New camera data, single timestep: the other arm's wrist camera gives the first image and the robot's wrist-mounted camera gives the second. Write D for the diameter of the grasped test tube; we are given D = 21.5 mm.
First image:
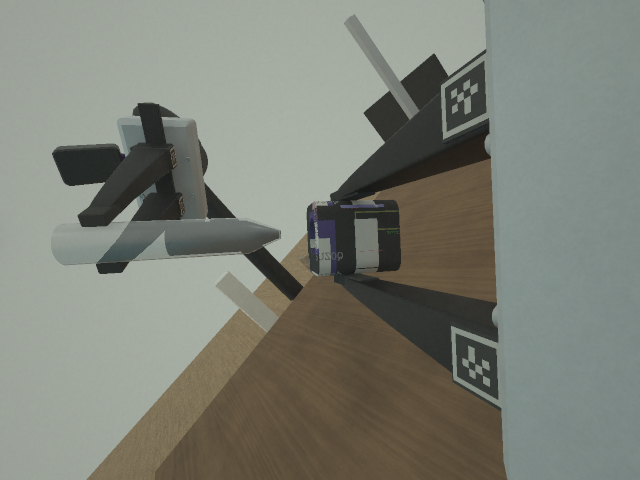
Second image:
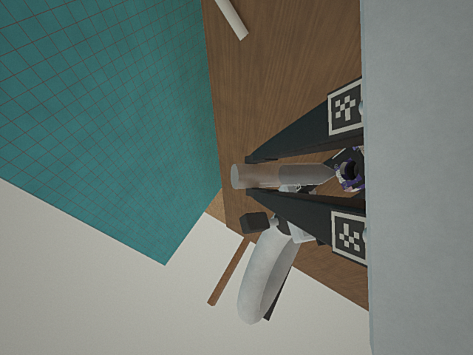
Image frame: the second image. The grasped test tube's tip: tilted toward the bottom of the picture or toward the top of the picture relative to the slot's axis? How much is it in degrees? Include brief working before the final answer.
Tip at (334, 173)
50 mm back along its center line: (293, 174)
If it were straight, that would be at (295, 173)
The difference has a component of 0.8 px toward the bottom of the picture
At about 1.05 px/mm, that's 0.8 / 1.05 = 0.8 mm
Its back end leans asin(0.8 / 50) = 1° that way, so its tip points toward the top of the picture
Answer: up, 1 degree
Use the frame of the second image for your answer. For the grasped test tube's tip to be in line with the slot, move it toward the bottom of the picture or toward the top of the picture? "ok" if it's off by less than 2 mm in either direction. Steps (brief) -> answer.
Tip at (334, 173), slot at (348, 170)
Gap along the axis ≈ 19.8 mm
Pushed straight in, it lands at (348, 172)
Its miss has a component of 2.6 px toward the bottom of the picture
Scale that way ≈ 0.93 px/mm
Offset = 2.6 / 0.93 = 2.8 mm
Answer: up
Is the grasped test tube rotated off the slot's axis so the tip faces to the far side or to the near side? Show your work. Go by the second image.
Tip at (334, 173)
50 mm back along its center line: (293, 174)
If it were straight, that would be at (295, 173)
The difference has a component of 1.5 px to the far side
At about 0.67 px/mm, that's 1.5 / 0.67 = 2.2 mm
Its back end leans asin(2.2 / 50) = 3° that way, so its tip points to the near side
Answer: near side
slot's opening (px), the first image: (312, 236)
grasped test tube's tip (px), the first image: (280, 234)
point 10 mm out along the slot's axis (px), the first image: (296, 237)
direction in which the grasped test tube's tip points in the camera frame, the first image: [0.97, -0.05, 0.23]
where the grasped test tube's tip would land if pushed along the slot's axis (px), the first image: (312, 232)
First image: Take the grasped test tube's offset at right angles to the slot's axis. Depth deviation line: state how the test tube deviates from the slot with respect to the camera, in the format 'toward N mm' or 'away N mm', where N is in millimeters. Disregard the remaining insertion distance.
toward 1.8 mm
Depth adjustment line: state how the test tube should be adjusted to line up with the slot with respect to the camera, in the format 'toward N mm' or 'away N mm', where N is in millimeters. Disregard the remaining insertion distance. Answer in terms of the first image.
away 1.8 mm
